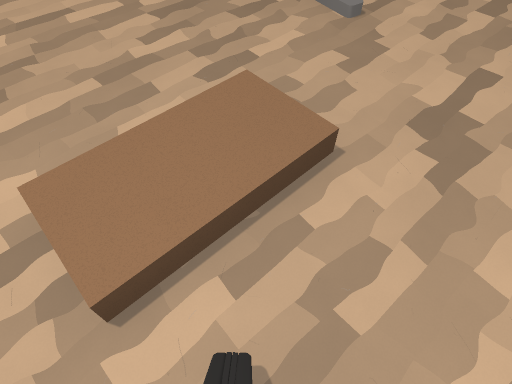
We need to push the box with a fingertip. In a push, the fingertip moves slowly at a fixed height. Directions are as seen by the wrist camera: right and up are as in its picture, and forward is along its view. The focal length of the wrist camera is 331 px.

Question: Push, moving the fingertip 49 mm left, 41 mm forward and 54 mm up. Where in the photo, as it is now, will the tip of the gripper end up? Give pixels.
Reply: [145, 215]

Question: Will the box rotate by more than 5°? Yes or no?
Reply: Yes
